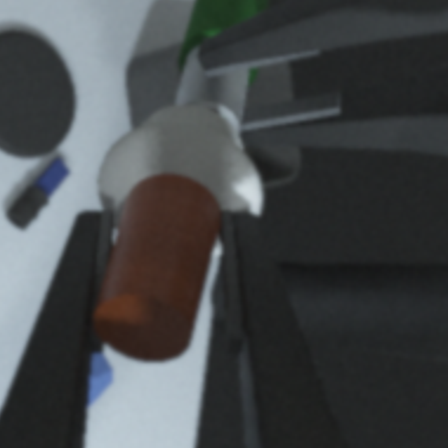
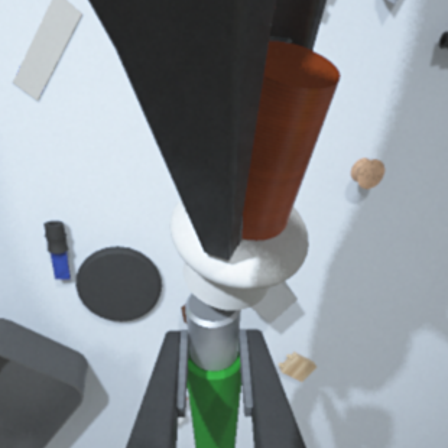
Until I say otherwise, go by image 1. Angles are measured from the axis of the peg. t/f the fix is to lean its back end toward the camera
false
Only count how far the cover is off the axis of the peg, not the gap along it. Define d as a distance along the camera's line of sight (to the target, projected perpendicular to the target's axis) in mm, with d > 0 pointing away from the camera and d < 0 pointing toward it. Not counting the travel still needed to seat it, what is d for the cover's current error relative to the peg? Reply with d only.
-3.0
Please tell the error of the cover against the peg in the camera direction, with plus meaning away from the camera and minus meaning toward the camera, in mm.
-3.0 mm
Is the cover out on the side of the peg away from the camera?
No
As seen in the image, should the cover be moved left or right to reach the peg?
Right
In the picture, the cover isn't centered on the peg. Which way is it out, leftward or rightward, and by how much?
Leftward, 2.4 mm
